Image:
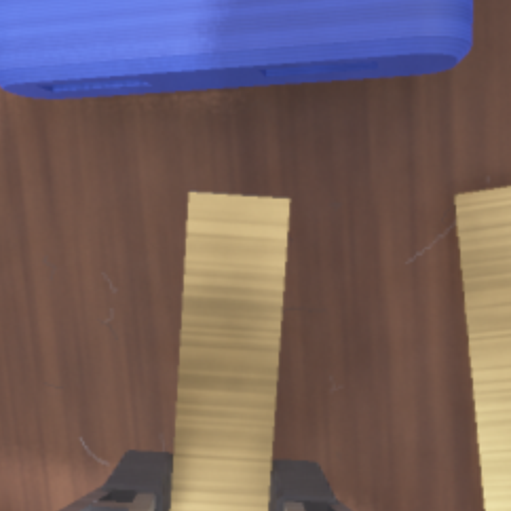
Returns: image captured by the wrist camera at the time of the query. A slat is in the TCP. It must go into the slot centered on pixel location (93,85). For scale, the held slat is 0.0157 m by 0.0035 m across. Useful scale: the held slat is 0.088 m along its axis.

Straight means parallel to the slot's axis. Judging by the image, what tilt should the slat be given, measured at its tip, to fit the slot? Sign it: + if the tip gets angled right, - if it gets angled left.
-6°
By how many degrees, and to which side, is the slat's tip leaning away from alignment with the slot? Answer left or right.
6 degrees, right
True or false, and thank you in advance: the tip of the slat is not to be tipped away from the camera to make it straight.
True
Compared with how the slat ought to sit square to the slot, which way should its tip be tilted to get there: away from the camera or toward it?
Toward it
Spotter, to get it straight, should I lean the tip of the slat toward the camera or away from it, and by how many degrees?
Toward the camera, 5°
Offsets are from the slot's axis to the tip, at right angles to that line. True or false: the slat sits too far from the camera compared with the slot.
False
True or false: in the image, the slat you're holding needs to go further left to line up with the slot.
True
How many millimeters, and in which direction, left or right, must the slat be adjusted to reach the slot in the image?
22.7 mm, left
